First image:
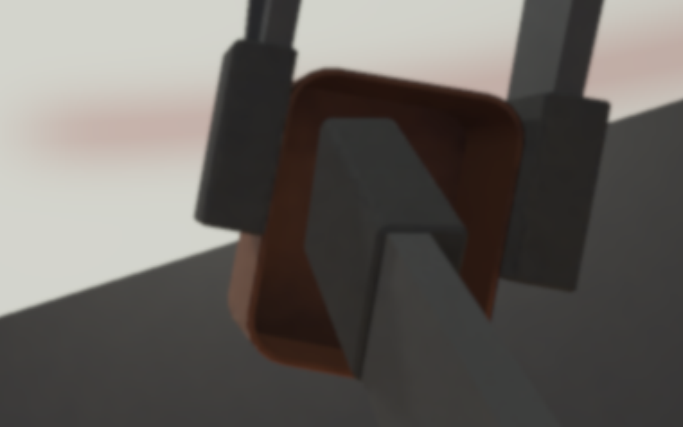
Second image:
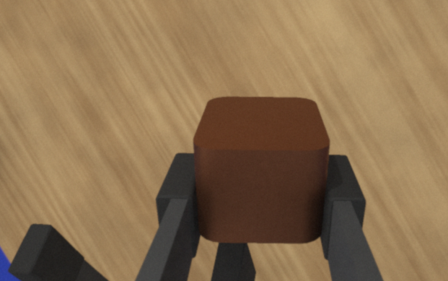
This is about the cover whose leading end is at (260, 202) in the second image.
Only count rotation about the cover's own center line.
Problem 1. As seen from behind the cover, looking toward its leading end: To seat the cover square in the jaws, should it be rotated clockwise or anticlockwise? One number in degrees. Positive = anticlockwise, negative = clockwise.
0.0
